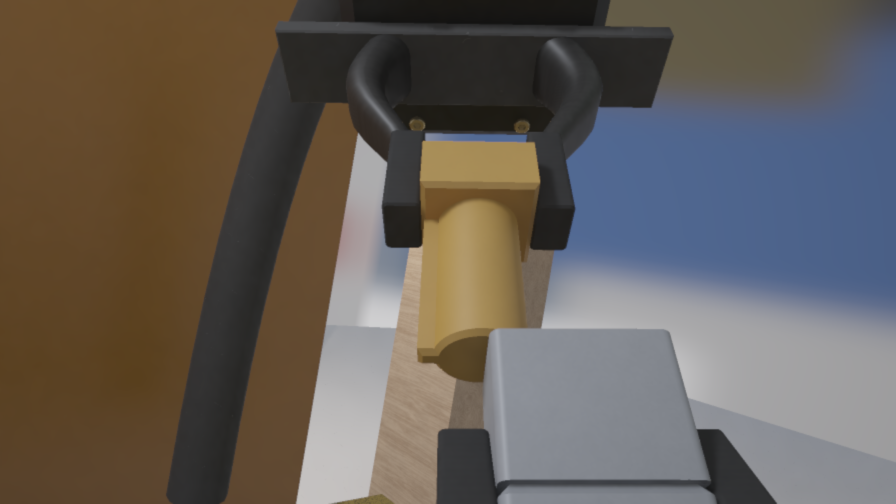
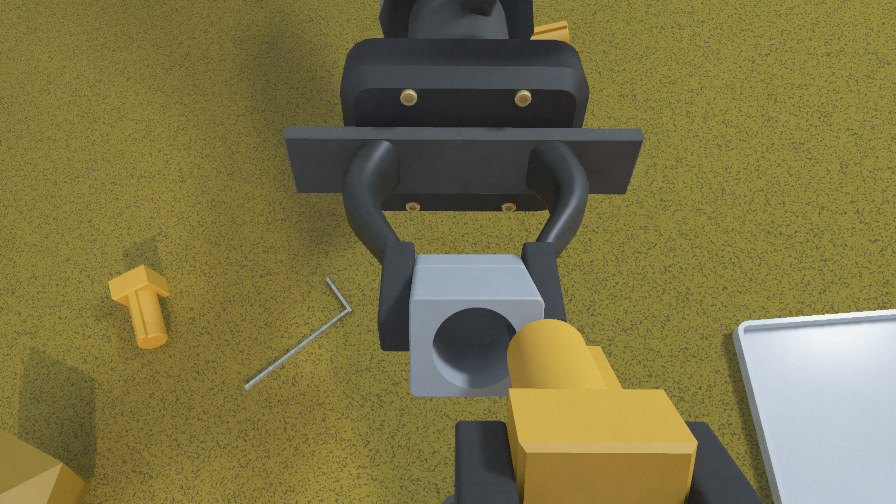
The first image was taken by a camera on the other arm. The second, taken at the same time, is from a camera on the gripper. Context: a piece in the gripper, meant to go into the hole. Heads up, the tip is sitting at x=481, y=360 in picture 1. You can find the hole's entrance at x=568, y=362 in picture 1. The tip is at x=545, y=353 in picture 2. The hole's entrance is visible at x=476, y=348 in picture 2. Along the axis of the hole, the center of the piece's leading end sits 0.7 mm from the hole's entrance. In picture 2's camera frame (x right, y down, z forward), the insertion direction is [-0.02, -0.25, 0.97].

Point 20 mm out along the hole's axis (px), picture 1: x=555, y=270
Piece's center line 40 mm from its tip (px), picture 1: x=476, y=205
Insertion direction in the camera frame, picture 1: [0.00, 0.78, -0.62]
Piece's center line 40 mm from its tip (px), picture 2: x=588, y=479
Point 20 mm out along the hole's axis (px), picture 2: x=483, y=393
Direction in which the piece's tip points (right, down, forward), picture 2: [0.00, -0.32, 0.95]
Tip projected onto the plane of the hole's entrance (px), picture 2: x=545, y=351
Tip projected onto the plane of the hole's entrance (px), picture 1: x=481, y=364
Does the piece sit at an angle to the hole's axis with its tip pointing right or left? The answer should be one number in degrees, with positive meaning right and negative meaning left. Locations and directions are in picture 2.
2
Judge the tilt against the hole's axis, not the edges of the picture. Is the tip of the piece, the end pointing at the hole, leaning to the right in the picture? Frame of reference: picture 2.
Yes
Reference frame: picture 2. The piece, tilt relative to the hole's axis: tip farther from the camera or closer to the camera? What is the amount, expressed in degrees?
Closer, 3 degrees
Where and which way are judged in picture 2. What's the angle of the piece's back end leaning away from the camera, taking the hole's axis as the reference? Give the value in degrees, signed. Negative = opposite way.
3
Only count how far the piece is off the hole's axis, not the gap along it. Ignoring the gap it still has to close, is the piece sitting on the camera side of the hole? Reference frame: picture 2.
No
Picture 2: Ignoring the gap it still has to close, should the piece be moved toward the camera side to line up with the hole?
Yes
